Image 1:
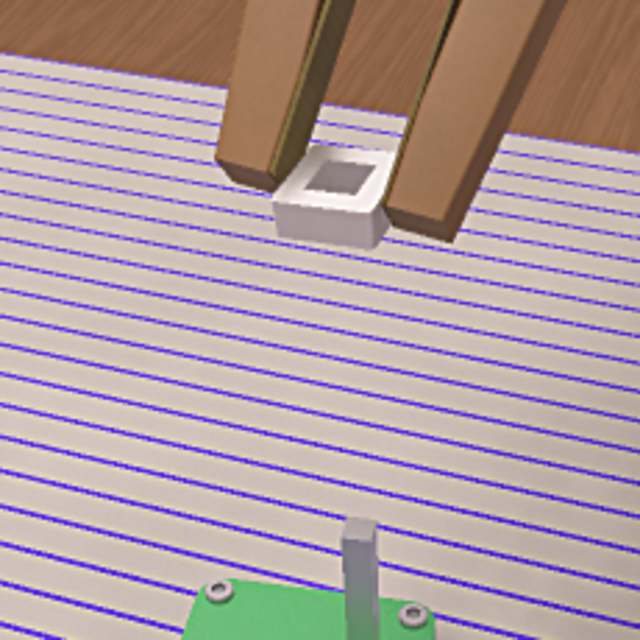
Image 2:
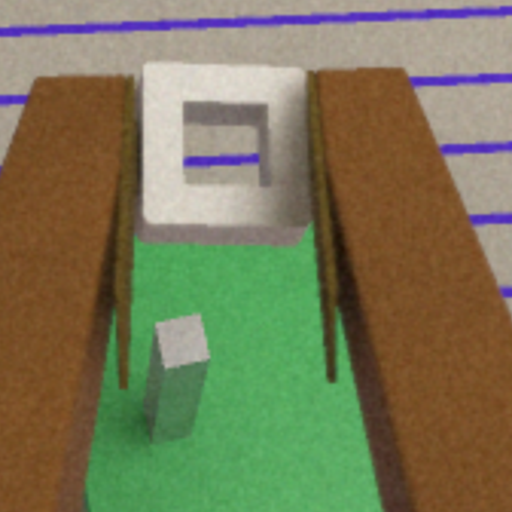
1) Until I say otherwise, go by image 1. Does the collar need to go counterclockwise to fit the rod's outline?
Yes
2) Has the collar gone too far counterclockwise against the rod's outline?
No
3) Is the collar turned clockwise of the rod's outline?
Yes.
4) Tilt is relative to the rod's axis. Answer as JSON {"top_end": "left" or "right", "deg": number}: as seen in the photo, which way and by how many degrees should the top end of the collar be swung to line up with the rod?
{"top_end": "right", "deg": 5}
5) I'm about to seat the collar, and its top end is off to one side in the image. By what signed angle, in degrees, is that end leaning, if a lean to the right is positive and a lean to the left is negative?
-5°
